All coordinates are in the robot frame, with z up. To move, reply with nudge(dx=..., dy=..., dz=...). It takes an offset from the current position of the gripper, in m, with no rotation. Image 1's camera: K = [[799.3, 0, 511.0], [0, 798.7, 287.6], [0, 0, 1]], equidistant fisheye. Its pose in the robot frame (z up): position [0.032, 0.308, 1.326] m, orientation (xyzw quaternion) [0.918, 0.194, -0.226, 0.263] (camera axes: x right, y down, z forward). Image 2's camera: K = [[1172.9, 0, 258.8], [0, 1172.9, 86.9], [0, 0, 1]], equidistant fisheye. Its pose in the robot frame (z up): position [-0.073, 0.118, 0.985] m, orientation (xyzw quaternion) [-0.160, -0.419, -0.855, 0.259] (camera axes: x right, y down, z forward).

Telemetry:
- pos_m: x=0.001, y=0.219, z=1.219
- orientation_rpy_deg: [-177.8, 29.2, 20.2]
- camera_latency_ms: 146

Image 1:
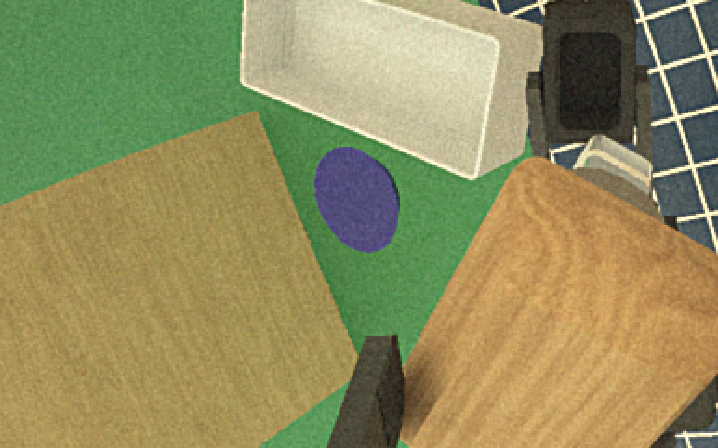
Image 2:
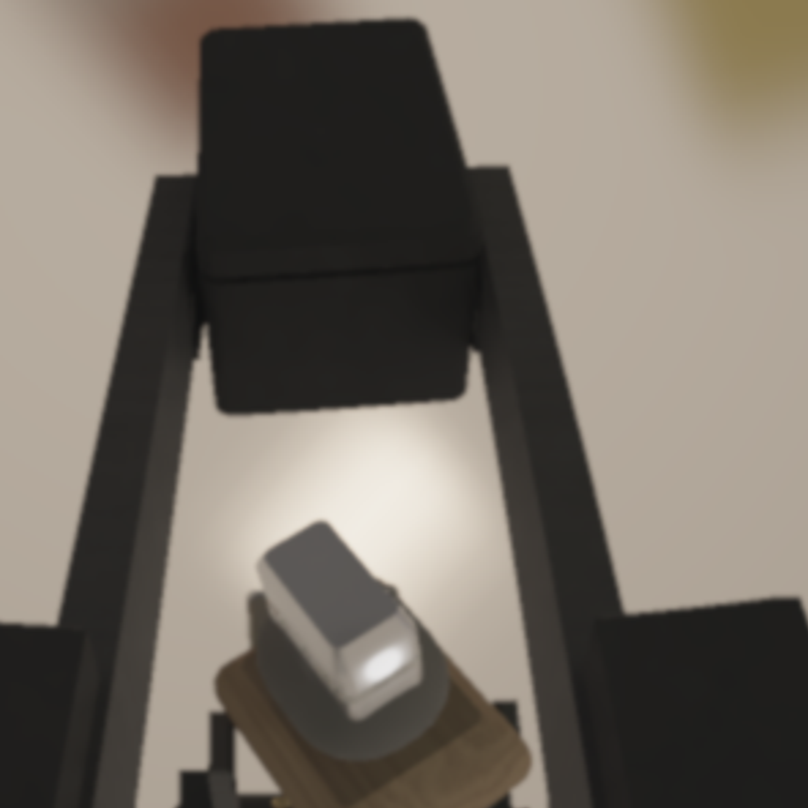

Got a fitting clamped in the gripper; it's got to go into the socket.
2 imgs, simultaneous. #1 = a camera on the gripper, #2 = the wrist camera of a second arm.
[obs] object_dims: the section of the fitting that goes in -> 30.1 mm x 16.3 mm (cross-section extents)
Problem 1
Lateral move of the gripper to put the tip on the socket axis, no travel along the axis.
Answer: nudge(dx=-0.001, dy=0.001, dz=0.000)
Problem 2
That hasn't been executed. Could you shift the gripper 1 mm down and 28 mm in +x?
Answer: nudge(dx=0.028, dy=0.000, dz=-0.001)
